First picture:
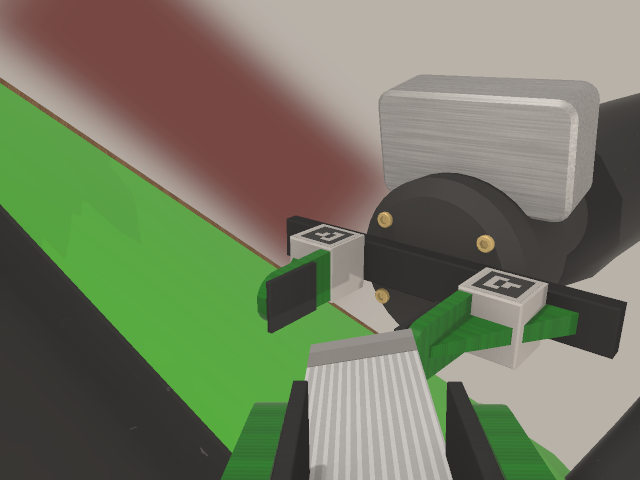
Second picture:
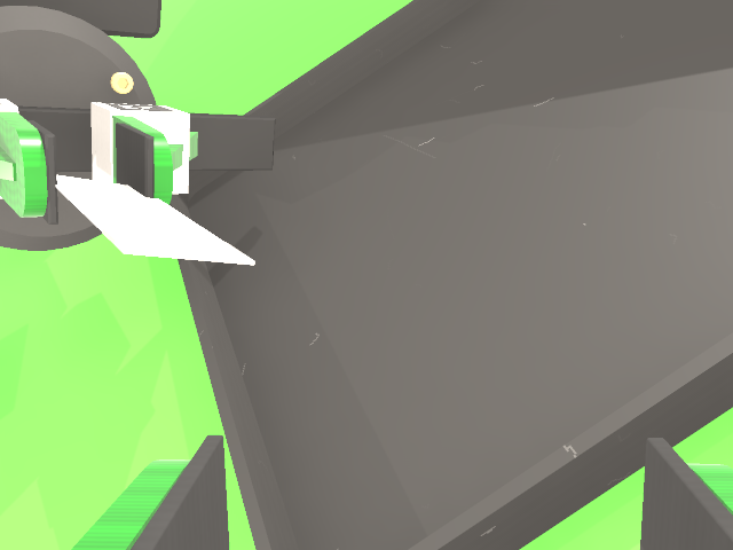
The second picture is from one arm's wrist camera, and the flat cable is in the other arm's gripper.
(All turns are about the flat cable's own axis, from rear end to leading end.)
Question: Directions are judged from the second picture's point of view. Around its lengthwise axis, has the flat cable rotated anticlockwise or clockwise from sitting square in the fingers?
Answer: Clockwise
